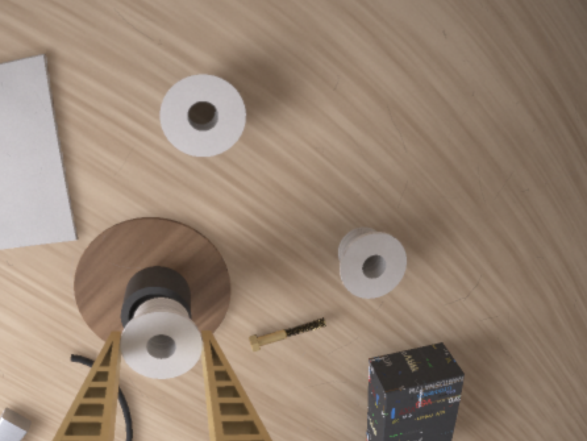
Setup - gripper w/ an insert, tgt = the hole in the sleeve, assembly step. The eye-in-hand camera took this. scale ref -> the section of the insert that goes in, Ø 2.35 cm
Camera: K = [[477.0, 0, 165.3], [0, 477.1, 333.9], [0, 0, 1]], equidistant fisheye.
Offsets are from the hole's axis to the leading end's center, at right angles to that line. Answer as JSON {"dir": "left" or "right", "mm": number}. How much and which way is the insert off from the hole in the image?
{"dir": "right", "mm": 2.5}

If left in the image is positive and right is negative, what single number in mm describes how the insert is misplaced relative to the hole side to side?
-2.5 mm

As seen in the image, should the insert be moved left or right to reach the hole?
Left

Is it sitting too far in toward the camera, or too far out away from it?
Too far in toward the camera

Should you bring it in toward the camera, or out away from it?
Out away from it

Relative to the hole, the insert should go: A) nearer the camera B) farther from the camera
B
